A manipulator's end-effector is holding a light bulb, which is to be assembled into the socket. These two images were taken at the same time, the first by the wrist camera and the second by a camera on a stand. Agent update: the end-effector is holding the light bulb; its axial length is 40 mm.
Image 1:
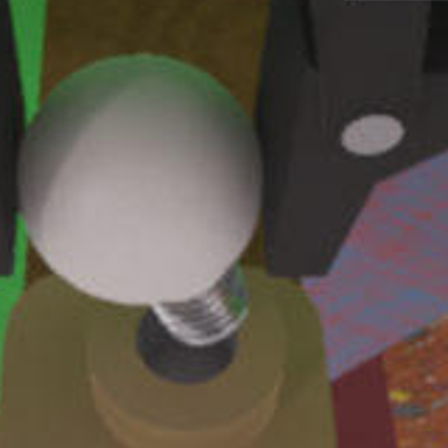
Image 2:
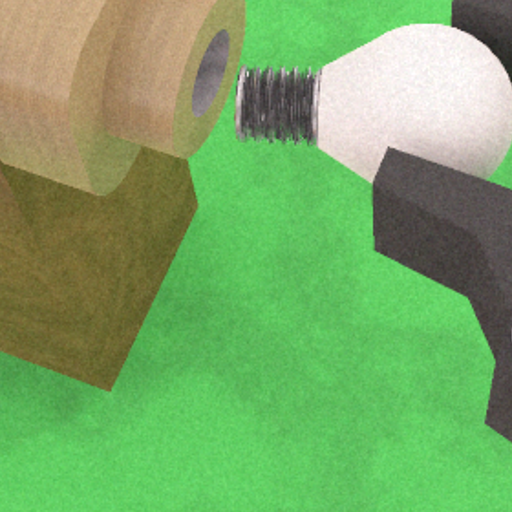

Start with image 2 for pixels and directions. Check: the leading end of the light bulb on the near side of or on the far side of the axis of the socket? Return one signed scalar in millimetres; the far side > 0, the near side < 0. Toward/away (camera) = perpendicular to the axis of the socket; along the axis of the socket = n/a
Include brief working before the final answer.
Image 2: leading end at (239,103), socket at (211,73)
Image 1: leading end at (205,305), socket at (186,338)
Let g be the gap along the axis, d the offset away from image 2's camera, and s the offset downward in image 2
s ≈ 2.9 mm
In image 2 it looks 5.3 mm out along the axis: 0.96 g + 0.28 d = 5.3
In image 1 it looks 4.3 mm out along the axis: 0.49 g + 0.76 d + 0.44 s = 4.3
Solving: g = 5.4 mm, d = 0.5 mm
=> +0.5

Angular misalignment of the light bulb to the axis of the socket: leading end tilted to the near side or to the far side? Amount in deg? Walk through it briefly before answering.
If it were straight, the light bulb would be seen about 75° from end-on
It's seen about 82° from end-on
Its tail end leans 82 - 75 = 7° to the far side, so its leading end points to the near side
=> near side, 7 deg
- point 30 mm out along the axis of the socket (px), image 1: (190,199)
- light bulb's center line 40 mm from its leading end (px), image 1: (99,102)
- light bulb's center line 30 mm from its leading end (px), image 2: (445,113)
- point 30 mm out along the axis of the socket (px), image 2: (404,135)
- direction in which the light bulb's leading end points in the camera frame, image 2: [-1.00, -0.05, 0.05]
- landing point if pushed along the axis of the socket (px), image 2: (205,92)
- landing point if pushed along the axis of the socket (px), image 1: (204,326)

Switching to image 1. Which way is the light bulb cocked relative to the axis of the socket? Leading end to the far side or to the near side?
far side

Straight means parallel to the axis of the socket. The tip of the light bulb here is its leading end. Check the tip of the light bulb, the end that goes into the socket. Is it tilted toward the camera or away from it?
Away from it

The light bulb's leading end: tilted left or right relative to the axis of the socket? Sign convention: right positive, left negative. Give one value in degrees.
+16
